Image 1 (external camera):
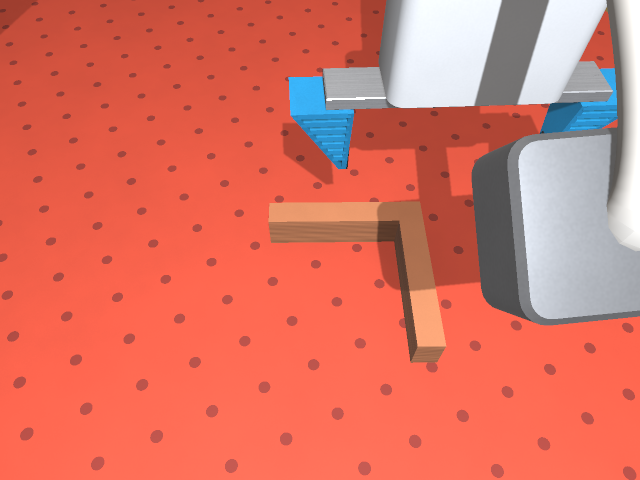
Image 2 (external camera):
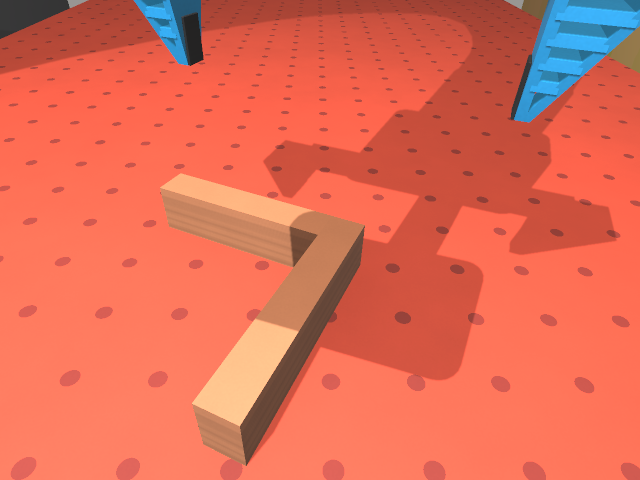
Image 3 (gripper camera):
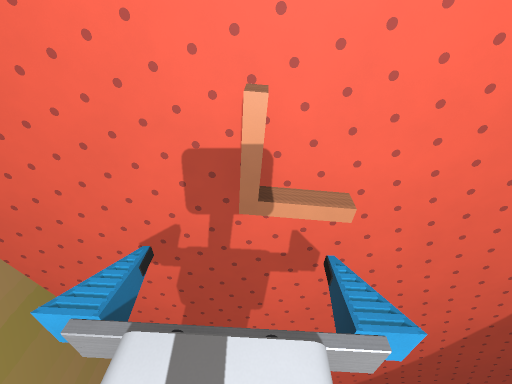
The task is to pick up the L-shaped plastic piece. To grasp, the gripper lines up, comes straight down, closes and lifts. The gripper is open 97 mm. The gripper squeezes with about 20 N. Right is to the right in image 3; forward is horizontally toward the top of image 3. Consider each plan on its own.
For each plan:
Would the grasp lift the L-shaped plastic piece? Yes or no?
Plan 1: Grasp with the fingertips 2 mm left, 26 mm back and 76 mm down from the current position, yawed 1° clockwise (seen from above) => No
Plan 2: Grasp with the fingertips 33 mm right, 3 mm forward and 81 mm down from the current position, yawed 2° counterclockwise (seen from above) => Yes
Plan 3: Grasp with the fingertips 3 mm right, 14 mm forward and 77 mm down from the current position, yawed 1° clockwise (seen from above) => Yes
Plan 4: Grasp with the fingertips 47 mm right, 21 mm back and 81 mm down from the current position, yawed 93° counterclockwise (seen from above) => Yes
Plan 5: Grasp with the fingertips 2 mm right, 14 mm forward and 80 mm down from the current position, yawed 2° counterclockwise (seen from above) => Yes
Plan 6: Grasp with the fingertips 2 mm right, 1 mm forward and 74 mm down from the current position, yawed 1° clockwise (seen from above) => Yes
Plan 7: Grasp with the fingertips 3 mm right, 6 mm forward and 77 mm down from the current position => Yes
